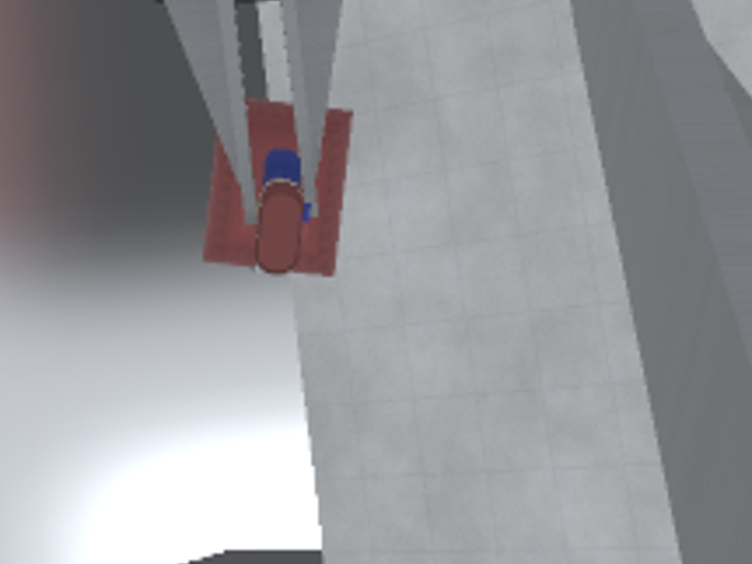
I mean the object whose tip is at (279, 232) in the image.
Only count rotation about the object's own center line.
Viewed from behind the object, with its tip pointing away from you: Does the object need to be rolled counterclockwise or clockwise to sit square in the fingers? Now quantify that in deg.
Clockwise, 14°
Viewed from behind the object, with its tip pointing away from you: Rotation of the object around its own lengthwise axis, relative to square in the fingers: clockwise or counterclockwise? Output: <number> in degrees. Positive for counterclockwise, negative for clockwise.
14
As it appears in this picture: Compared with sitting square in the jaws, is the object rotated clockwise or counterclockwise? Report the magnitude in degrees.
Clockwise, 14°
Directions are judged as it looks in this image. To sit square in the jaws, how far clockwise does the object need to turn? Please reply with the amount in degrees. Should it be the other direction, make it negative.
-14
